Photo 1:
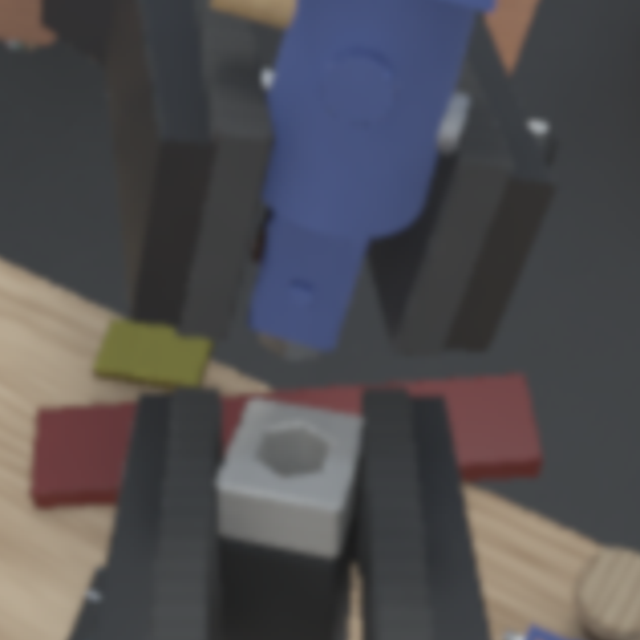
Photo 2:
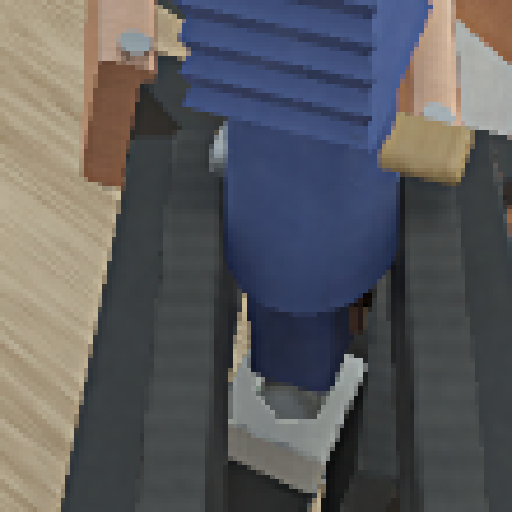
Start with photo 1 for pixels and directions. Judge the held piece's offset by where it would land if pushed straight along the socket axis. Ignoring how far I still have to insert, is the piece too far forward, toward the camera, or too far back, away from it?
It's too far back.
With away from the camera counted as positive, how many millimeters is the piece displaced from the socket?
3.6 mm
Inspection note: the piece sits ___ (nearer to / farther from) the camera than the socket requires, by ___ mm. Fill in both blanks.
Farther from, 3.6 mm
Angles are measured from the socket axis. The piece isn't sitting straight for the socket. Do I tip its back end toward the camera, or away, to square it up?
Away
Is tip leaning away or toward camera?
away
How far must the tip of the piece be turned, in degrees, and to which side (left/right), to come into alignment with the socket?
11 degrees, right
